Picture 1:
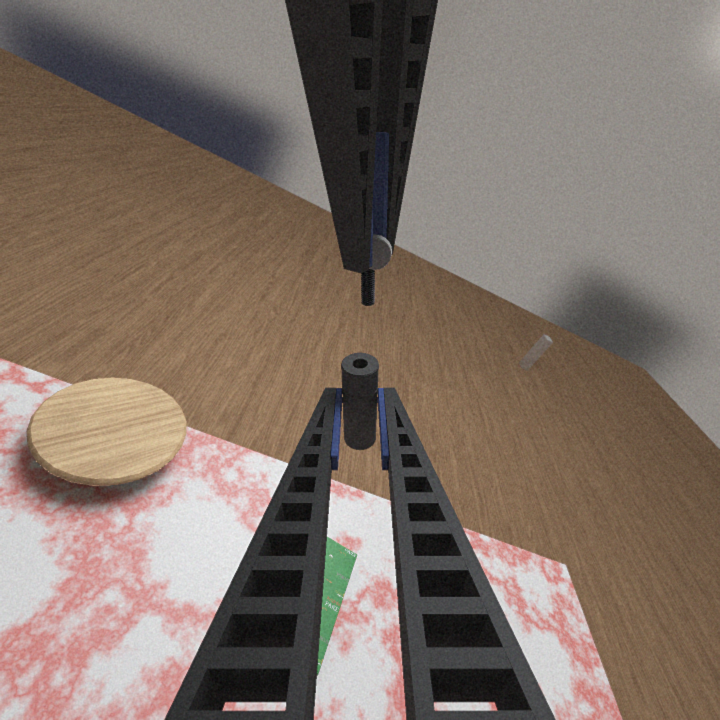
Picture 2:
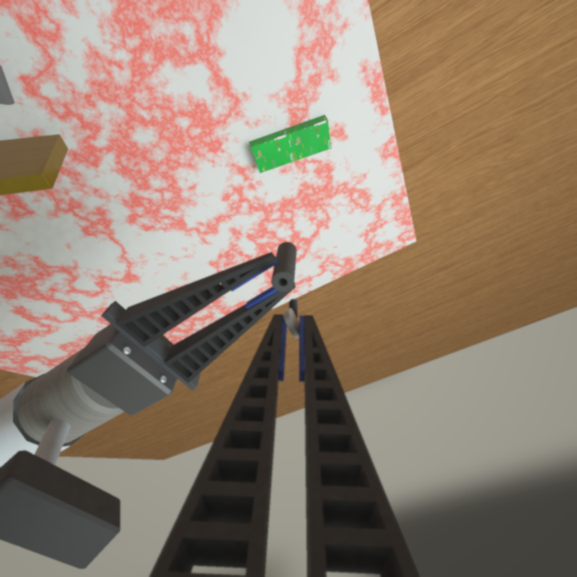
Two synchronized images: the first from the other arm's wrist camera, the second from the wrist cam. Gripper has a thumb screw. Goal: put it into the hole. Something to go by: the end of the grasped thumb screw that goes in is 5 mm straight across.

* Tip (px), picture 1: (367, 303)
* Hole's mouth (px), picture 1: (360, 363)
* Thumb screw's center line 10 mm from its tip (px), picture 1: (367, 277)
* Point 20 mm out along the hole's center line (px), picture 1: (360, 319)
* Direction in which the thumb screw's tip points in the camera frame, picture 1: [0.01, 0.81, 0.59]
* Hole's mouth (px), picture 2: (282, 282)
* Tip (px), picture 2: (293, 301)
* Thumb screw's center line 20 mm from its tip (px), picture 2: (292, 324)
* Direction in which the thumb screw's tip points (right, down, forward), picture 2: [0.03, -0.53, 0.85]
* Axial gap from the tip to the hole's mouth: 22 mm
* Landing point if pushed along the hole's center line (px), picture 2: (295, 280)
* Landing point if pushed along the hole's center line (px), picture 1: (367, 351)
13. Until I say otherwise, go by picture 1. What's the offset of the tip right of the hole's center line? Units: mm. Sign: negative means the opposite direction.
3
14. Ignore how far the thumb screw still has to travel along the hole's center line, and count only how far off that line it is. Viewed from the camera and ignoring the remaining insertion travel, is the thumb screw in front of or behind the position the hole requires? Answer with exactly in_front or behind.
behind
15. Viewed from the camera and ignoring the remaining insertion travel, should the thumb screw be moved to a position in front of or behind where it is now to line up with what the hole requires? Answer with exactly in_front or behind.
in_front
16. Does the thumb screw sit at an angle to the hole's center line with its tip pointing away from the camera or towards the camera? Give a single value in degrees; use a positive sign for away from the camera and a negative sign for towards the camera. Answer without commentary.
-2
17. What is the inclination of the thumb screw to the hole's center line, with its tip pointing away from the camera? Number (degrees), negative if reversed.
-2
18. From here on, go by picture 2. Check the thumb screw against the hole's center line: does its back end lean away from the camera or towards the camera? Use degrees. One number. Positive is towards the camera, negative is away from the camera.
2
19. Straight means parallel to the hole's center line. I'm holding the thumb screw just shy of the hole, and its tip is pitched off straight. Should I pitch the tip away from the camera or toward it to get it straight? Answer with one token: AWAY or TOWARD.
TOWARD
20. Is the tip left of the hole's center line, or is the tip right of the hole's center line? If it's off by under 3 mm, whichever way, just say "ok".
Right
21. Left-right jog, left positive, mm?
7 mm
